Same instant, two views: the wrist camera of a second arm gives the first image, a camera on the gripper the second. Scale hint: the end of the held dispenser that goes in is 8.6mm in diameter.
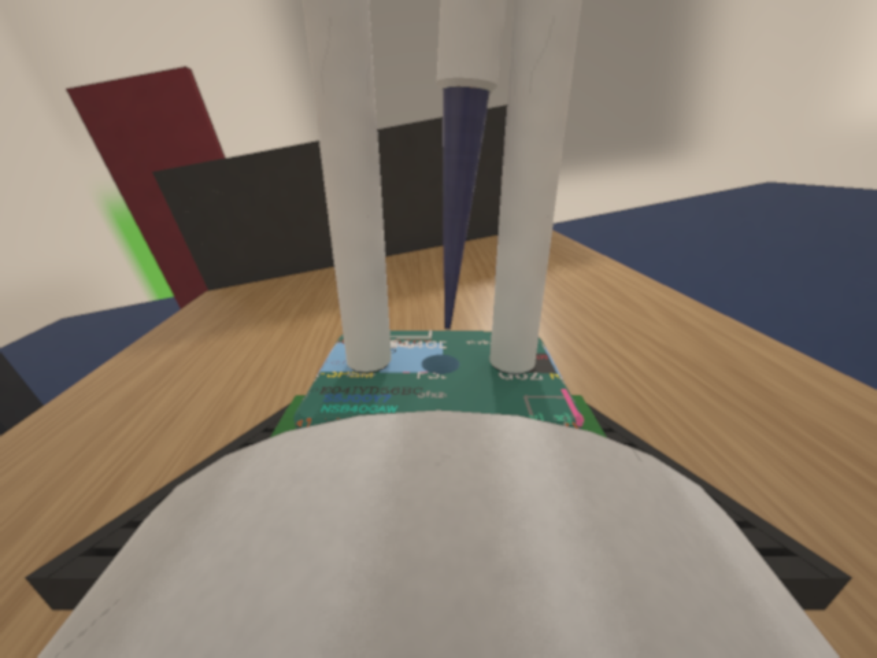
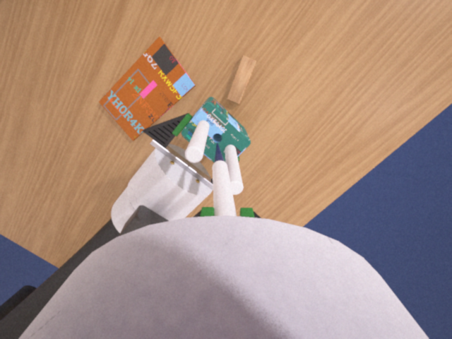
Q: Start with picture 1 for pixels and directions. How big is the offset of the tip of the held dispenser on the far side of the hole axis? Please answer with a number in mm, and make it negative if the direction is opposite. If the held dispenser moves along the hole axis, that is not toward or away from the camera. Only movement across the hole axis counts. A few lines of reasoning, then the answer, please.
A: Picture 1: tip at x=447, y=328, hole at x=440, y=363
Picture 2: tip at x=217, y=143, hole at x=217, y=138
Let g be the gap along the axis, d the offset away from picture 1's camera, and s the offset to the right in picture 1
s ≈ 1.6 mm
In picture 1 it looks 8.3 mm out along the axis: 0.86 g + 0.51 d - 0.01 s = 8.3
In picture 2 it looks 5.4 mm out along the axis: 0.3 g - 0.74 d + 0.6 s = 5.4
Solving: g = 10.7 mm, d = -1.7 mm
=> -1.7

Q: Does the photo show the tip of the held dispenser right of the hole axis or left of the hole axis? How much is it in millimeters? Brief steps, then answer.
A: Tip at x=447, y=328, hole at x=440, y=363
Gap along the axis ≈ 10.6 mm
Pushed straight in, it lands at x=447, y=367
Its miss has a component of 6.6 px right
Scale that way ≈ 4.04 px/mm
Offset = 6.6 / 4.04 = 1.6 mm
=> right, 1.6 mm

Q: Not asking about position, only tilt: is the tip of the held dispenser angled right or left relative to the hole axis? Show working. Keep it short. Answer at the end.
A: Tip at x=447, y=328
50 mm back along its center line: x=467, y=71
If it were straight, that would be at x=450, y=70
The difference has a component of 17.4 px right
At about 5.67 px/mm, that's 17.4 / 5.67 = 3.1 mm
Its rear end leans asin(3.1 / 50) = 4° that way, so its tip points left
=> left

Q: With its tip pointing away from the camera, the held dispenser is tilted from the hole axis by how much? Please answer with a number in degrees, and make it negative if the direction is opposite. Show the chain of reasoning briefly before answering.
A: Tip at x=447, y=328
50 mm back along its center line: x=467, y=71
If it were straight, that would be at x=450, y=70
The difference has a component of 1.0 px away from the camera
At about 1.21 px/mm, that's 1.0 / 1.21 = 0.8 mm
Its rear end leans asin(0.8 / 50) = 1° that way, so its tip points toward the camera
=> -1
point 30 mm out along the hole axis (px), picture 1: x=440, y=243
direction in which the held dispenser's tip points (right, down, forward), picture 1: [-0.06, 0.91, 0.41]
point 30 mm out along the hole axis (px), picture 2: x=216, y=148
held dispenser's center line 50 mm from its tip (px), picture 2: x=220, y=168
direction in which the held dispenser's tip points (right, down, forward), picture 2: [-0.08, -0.47, 0.88]
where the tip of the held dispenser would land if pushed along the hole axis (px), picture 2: x=217, y=140
